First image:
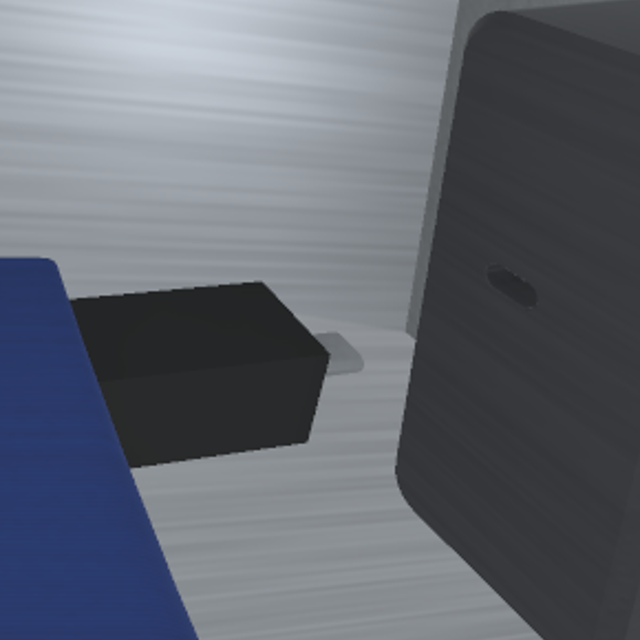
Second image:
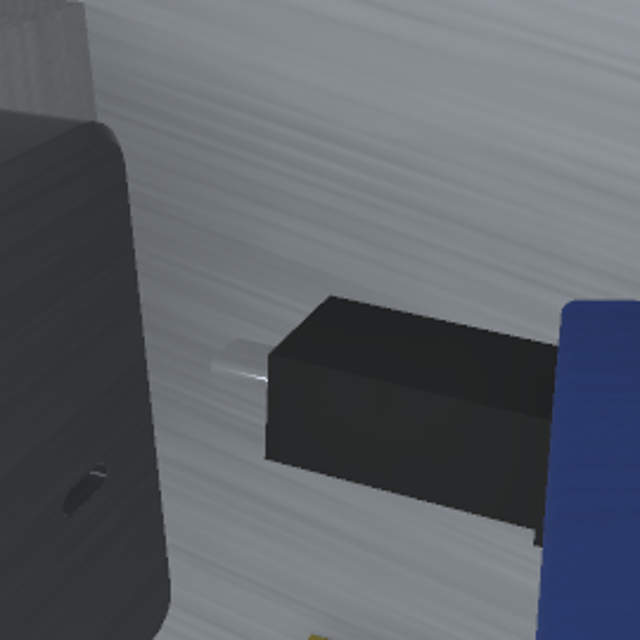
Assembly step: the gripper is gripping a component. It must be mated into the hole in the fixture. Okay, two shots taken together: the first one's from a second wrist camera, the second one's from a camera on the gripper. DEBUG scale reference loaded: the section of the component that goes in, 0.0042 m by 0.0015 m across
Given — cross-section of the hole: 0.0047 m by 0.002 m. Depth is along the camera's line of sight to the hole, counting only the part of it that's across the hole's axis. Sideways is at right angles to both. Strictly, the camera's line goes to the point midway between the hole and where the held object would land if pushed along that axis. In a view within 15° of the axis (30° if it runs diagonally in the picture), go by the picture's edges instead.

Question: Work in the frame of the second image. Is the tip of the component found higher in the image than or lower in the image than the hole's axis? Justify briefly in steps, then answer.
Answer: Tip at [225, 355], hole at [86, 489]
Gap along the axis ≈ 7.9 mm
Pushed straight in, it lands at [134, 337]
Its miss has a component of 159.9 px up in the image
Scale that way ≈ 14.66 px/mm
Offset = 159.9 / 14.66 = 10.9 mm
Final answer: Higher

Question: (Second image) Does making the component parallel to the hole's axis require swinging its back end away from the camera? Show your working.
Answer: Tip at [225, 355]
20 mm back along its center line: [481, 417]
If it were straight, that would be at [478, 408]
The difference has a component of 6.0 px away from the camera
At about 4.33 px/mm, that's 6.0 / 4.33 = 1.4 mm
Its back end leans asin(1.4 / 20) = 4° that way, so its tip points toward the camera
Final answer: No

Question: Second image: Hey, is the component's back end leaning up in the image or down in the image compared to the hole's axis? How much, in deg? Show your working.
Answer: Tip at [225, 355]
20 mm back along its center line: [481, 417]
If it were straight, that would be at [478, 408]
The difference has a component of 7.5 px down in the image
At about 15.23 px/mm, that's 7.5 / 15.23 = 0.5 mm
Its back end leans asin(0.5 / 20) = 1° that way, so its tip points up in the image
Final answer: Down, 1 degree
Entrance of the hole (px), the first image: [510, 285]
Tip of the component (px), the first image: [348, 351]
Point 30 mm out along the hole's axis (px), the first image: [152, 357]
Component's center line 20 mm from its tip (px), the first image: [122, 378]
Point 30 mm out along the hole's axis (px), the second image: [472, 588]
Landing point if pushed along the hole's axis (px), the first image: [427, 334]
